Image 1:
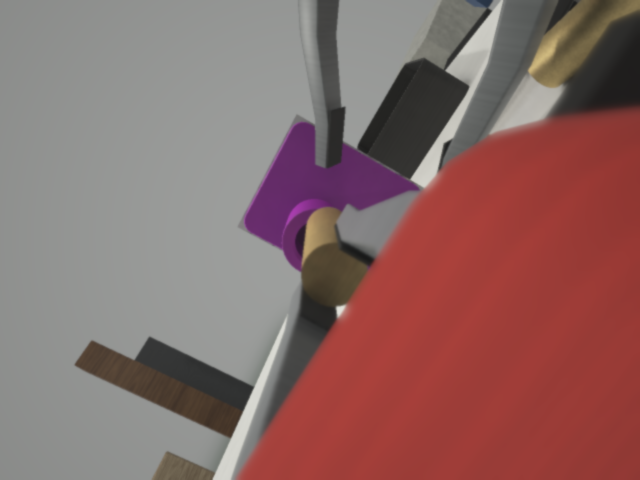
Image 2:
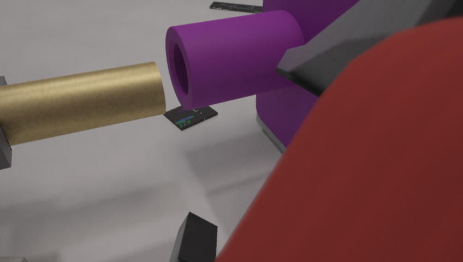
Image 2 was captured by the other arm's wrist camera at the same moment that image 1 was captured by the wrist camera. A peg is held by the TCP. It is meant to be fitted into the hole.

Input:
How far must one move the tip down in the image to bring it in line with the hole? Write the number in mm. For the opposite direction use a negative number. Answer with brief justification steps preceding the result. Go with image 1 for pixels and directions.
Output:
Tip at (328, 228), hole at (316, 242)
Gap along the axis ≈ 13.6 mm
Pushed straight in, it lands at (326, 224)
Its miss has a component of 18.0 px up in the image
Scale that way ≈ 1.63 px/mm
Offset = 18.0 / 1.63 = 11.0 mm
So: 11.0
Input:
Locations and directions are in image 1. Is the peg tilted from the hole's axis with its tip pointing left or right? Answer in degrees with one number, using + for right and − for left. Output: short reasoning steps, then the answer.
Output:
Tip at (328, 228)
50 mm back along its center line: (331, 250)
If it were straight, that would be at (333, 246)
The difference has a component of 2.3 px left
At about 2.24 px/mm, that's 2.3 / 2.24 = 1.0 mm
Its rear end leans asin(1.0 / 50) = 1° that way, so its tip points right
So: 1
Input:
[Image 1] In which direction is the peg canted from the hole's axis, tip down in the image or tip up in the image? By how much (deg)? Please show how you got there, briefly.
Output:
Tip at (328, 228)
50 mm back along its center line: (331, 250)
If it were straight, that would be at (333, 246)
The difference has a component of 4.1 px down in the image
At about 2.19 px/mm, that's 4.1 / 2.19 = 1.9 mm
Its rear end leans asin(1.9 / 50) = 2° that way, so its tip points up in the image
So: Up, 2°
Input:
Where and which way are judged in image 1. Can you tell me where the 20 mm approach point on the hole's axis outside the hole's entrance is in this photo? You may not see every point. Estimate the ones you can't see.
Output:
(316, 249)
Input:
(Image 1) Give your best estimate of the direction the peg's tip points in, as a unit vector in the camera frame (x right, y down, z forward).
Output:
[-0.01, -0.22, 0.97]
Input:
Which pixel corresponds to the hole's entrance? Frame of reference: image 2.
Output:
(178, 69)
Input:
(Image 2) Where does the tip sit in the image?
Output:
(158, 88)
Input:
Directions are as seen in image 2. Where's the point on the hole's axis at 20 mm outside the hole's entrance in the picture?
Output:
(138, 77)
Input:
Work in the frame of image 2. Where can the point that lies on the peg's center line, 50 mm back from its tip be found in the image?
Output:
(41, 109)
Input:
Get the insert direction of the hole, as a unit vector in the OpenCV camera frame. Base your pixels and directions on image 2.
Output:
[0.91, -0.24, 0.35]
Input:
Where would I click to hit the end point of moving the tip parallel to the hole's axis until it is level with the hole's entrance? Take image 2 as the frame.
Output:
(186, 82)
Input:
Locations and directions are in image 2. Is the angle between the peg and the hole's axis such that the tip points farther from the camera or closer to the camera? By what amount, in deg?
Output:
Closer, 2°
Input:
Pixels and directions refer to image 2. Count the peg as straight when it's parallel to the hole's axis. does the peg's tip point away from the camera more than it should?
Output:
no
